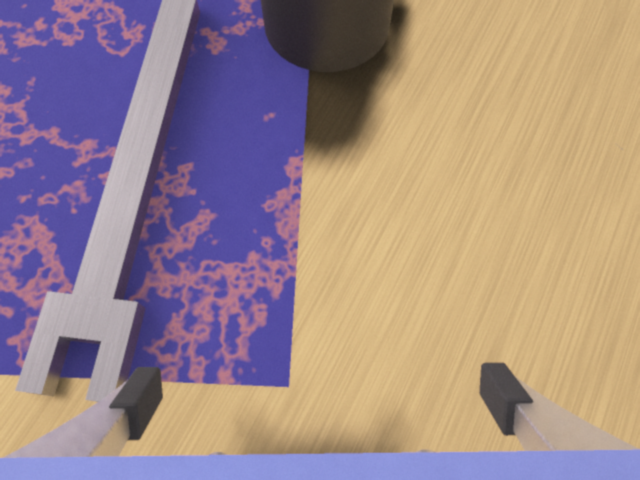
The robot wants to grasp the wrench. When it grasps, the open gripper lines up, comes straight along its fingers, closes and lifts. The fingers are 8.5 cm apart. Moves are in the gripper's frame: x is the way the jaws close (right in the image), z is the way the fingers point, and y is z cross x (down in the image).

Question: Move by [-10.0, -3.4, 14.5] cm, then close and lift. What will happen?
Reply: It's held firmly, and lifts cleanly.

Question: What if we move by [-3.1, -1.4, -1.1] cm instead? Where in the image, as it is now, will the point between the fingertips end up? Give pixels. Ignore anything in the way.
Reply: [190, 352]

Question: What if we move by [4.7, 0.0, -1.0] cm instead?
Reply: [509, 398]

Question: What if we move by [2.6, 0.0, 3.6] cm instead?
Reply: [398, 326]

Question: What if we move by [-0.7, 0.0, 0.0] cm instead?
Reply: [294, 381]
